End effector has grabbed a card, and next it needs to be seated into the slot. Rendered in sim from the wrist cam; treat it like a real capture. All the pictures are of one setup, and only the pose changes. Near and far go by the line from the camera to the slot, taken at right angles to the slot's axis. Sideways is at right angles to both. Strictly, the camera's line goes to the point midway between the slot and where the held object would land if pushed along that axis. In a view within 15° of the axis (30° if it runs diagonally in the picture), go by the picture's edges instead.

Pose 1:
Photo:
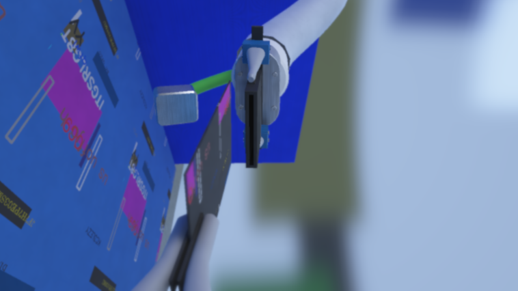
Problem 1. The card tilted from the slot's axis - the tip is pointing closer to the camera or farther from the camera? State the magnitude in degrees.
0°
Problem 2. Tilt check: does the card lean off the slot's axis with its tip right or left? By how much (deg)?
0°
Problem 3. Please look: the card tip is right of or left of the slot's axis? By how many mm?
Left, 14 mm
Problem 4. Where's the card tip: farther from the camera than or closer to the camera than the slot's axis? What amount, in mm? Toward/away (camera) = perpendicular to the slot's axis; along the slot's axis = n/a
Closer, 18 mm
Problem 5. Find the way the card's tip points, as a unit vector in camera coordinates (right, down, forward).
[-0.03, -0.40, 0.92]
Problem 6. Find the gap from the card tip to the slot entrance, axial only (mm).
30 mm

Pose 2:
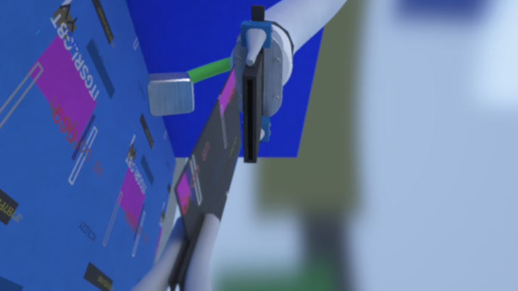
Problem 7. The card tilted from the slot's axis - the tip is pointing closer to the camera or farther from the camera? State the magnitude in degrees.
Closer, 8°
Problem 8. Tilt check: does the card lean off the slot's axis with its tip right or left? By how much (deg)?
Right, 1°
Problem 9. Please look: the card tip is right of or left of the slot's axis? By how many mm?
Left, 9 mm
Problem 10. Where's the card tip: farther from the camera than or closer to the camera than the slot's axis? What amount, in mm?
Closer, 13 mm
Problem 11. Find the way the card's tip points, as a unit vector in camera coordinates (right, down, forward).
[0.04, -0.53, 0.85]
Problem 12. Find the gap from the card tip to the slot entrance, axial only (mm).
11 mm

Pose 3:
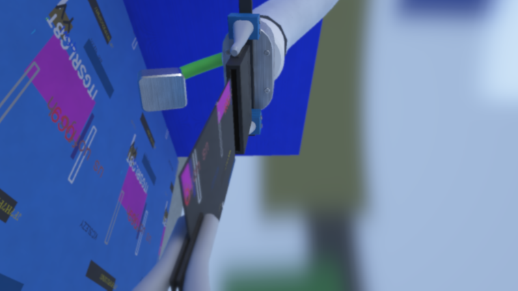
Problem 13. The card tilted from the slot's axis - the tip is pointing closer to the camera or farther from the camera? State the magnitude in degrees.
0°
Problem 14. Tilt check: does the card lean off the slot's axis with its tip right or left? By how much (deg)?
0°
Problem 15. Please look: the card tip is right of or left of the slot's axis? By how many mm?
0 mm
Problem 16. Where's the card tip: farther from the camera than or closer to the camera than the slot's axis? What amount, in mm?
0 mm
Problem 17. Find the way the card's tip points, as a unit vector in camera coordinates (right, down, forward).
[-0.01, -0.42, 0.91]
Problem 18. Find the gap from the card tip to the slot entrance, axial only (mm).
12 mm

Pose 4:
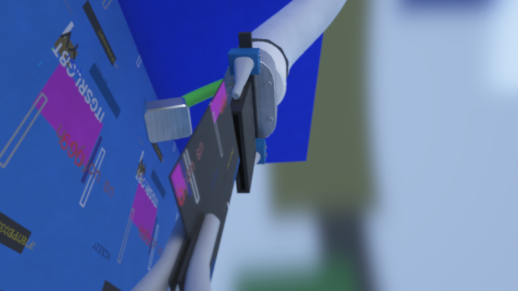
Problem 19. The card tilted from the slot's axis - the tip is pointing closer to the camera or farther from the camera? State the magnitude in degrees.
0°
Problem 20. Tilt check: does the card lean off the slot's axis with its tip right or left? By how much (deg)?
0°
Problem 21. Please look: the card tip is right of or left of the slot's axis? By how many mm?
Left, 10 mm
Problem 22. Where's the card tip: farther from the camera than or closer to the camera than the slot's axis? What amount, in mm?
Closer, 23 mm
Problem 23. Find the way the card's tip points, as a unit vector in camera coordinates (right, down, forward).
[-0.01, -0.42, 0.91]
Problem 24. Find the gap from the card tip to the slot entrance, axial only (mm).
3 mm

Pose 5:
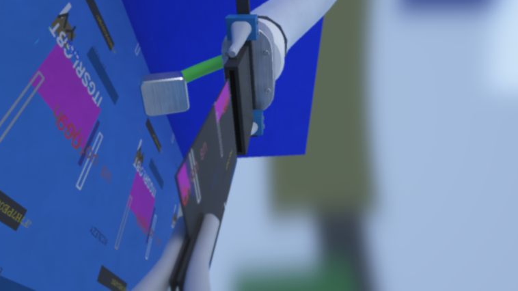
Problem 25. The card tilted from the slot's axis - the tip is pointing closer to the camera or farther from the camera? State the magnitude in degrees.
0°
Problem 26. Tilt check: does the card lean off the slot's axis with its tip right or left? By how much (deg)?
0°
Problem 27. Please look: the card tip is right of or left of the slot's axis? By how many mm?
0 mm
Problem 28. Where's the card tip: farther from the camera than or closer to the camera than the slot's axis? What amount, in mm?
0 mm
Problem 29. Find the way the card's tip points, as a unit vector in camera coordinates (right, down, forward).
[-0.01, -0.41, 0.91]
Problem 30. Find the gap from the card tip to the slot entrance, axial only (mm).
12 mm

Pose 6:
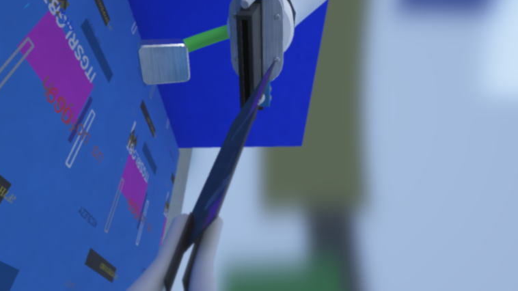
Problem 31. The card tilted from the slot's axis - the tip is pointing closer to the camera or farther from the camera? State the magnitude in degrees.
Closer, 16°
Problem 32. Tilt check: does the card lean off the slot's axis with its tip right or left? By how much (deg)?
Right, 5°
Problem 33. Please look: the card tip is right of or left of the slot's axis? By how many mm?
Right, 7 mm
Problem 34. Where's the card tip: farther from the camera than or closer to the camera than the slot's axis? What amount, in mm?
Farther, 9 mm
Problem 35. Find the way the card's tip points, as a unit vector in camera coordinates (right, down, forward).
[0.15, -0.62, 0.77]
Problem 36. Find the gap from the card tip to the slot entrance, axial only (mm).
8 mm

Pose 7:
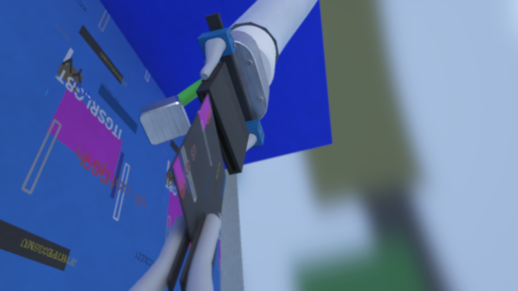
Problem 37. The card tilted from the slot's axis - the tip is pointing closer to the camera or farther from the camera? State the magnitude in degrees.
Farther, 10°
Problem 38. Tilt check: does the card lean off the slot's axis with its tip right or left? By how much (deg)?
Left, 3°
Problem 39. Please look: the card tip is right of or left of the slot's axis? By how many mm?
Left, 1 mm
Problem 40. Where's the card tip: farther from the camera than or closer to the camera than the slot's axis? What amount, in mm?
Closer, 2 mm
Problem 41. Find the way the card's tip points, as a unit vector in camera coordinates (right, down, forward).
[-0.13, -0.30, 0.95]
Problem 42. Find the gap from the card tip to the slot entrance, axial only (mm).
6 mm

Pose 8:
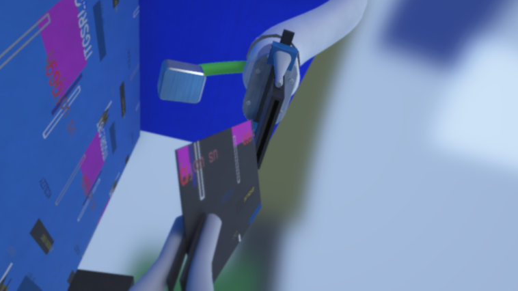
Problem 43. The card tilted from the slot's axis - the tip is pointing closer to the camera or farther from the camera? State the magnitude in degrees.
Farther, 19°
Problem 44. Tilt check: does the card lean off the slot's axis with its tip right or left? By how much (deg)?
Right, 13°
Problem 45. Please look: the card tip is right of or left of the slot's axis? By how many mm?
Left, 3 mm
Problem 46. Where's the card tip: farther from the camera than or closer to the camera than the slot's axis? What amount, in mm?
Closer, 1 mm
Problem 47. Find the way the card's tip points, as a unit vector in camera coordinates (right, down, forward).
[0.16, -0.07, 0.98]
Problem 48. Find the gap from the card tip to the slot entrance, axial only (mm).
37 mm
